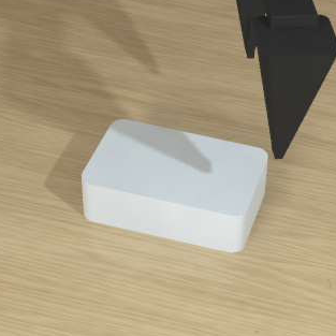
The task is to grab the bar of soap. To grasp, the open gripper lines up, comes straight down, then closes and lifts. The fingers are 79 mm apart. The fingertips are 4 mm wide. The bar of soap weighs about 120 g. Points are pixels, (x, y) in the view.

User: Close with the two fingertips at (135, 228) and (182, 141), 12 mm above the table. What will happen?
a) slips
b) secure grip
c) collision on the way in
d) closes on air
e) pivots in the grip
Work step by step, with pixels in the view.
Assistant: Way in: clear.
The fingers overlap it by 15 mm from their tips.
Width at the pads: 59 mm
Once gripped, the pads press on it head-on.
Weight: about 120 g
Center of mass: (176, 184), 10 mm horizontally from the middle of where it's gripped
The pads can hold that.
Answer: b
